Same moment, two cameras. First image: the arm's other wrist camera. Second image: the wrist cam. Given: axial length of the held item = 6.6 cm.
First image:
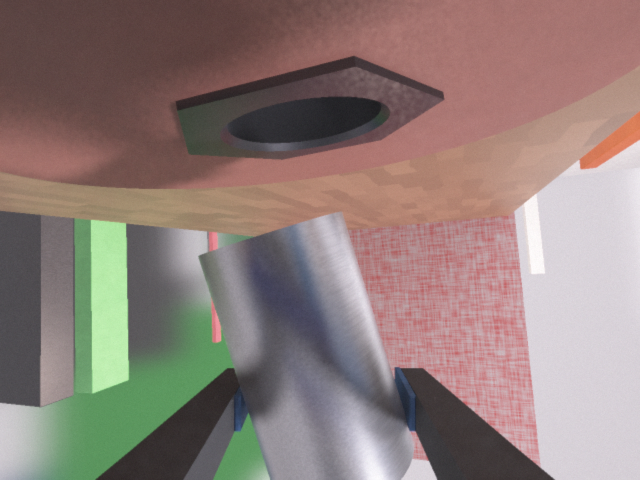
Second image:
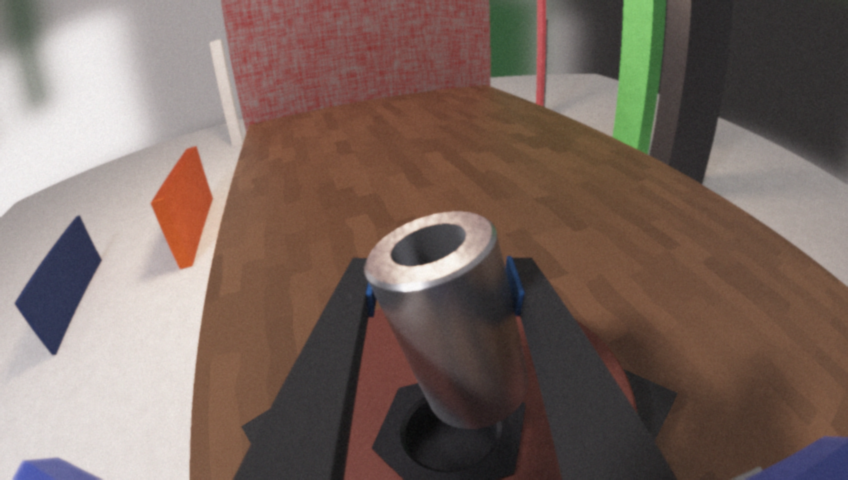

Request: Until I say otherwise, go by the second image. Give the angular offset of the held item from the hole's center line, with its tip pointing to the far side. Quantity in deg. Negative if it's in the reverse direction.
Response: -1
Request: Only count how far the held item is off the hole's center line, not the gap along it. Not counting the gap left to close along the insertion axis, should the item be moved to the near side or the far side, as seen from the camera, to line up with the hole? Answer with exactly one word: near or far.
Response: near
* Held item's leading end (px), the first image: (271, 233)
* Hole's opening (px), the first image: (306, 129)
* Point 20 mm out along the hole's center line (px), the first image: (317, 203)
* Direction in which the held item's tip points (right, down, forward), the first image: [-0.30, -0.95, -0.02]
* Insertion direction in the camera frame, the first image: [-0.15, -0.99, -0.01]
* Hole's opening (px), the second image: (450, 427)
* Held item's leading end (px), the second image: (477, 385)
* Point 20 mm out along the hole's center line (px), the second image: (445, 402)
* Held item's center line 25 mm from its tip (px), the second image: (462, 343)
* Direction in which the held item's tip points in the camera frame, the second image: [0.30, 0.84, 0.45]
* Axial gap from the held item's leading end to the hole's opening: 26.2 mm
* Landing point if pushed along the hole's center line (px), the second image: (480, 421)
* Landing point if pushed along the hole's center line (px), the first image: (257, 138)
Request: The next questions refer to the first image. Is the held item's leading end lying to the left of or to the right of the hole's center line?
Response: Left
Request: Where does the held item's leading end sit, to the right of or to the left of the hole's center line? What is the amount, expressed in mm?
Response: 13.2 mm left
